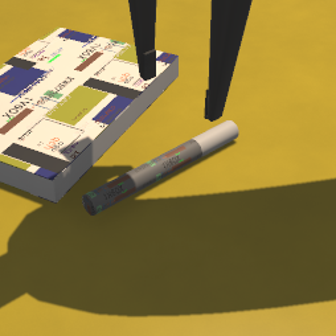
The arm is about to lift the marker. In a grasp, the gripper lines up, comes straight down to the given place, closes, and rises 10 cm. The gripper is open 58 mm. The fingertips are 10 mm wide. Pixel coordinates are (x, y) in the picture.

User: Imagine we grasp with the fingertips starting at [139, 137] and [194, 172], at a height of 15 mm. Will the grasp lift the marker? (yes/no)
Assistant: no
